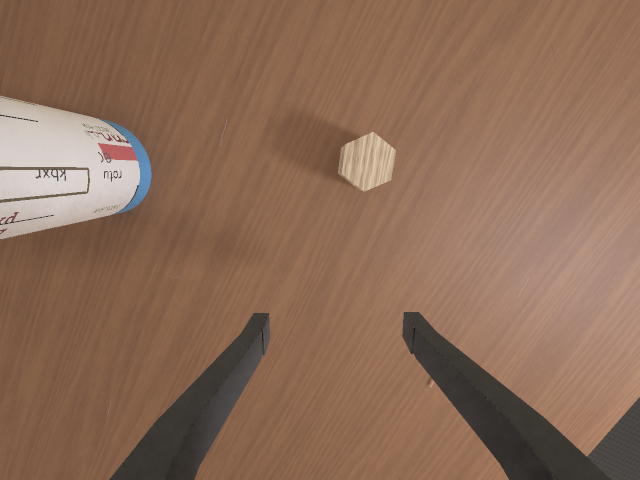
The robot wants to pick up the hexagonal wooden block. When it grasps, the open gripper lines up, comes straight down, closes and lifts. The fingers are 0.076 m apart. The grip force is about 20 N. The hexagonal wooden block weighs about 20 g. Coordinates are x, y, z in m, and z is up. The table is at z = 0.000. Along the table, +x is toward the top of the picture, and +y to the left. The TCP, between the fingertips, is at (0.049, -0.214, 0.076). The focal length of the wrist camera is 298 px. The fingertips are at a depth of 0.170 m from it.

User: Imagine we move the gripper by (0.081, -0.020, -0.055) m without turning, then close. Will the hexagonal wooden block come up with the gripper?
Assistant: Yes.

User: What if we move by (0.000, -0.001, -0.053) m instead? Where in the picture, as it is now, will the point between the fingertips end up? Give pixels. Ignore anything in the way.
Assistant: (332, 288)

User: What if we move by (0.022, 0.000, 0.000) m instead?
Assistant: (336, 288)

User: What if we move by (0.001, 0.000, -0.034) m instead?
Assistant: (333, 298)

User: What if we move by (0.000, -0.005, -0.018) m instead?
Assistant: (342, 310)

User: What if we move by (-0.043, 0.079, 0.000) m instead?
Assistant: (205, 390)

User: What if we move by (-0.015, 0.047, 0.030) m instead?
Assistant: (242, 385)

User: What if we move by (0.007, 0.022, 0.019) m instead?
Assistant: (295, 331)

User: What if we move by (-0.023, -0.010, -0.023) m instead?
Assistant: (349, 338)
